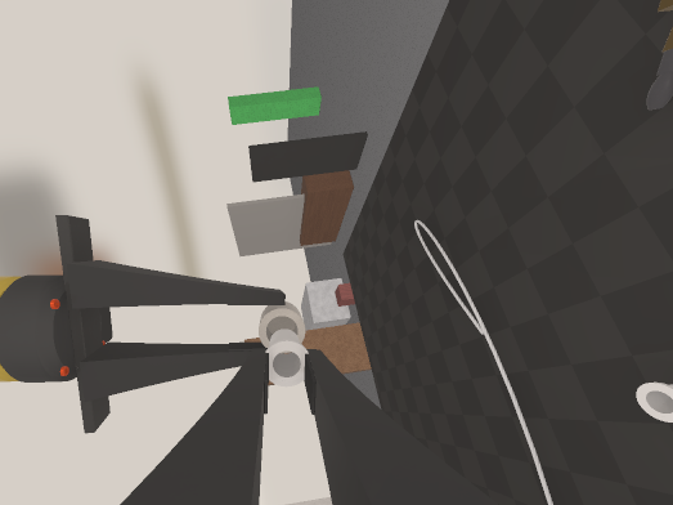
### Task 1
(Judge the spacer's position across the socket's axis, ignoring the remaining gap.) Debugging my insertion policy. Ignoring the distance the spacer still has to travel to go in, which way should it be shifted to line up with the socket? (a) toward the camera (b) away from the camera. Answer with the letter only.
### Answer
a
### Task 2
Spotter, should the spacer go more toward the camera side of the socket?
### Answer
Yes
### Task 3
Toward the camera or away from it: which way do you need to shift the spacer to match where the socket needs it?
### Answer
Toward
